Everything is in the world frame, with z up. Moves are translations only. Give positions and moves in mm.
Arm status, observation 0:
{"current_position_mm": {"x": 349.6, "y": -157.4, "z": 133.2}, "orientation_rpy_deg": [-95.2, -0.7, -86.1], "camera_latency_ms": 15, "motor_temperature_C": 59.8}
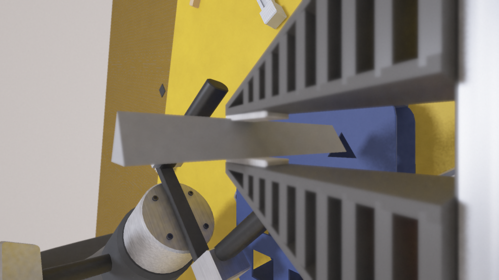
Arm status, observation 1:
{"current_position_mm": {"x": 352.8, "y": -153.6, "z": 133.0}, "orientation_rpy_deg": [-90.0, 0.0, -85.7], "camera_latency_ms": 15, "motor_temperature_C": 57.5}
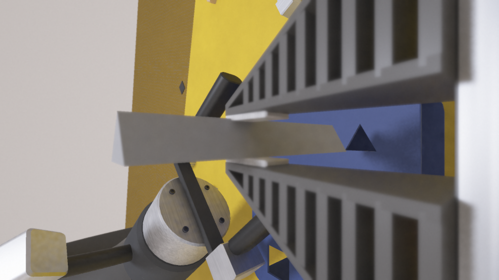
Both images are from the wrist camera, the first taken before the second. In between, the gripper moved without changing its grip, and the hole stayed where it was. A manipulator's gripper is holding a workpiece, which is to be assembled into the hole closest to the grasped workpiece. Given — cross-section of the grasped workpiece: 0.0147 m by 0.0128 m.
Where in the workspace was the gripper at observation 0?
{"x": 349.6, "y": -157.4, "z": 133.2}

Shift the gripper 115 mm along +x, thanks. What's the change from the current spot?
{"x": 115.0, "y": 0.0, "z": 0.0}

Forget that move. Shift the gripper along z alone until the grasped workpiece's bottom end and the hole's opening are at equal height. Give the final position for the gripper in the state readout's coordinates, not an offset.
{"x": 352.8, "y": -153.6, "z": 102.8}
